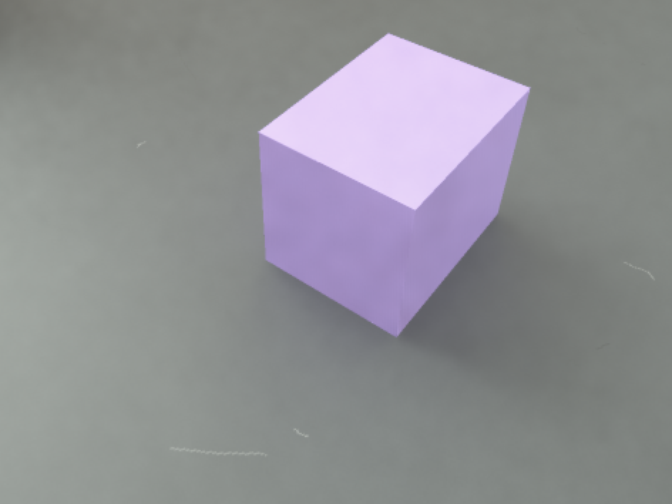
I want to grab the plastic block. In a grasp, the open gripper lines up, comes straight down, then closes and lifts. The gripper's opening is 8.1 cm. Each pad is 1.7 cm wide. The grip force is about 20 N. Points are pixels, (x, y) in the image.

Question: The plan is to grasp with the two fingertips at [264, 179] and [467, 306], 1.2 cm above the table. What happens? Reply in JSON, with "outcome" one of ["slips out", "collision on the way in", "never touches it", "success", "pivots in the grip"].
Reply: {"outcome": "success"}
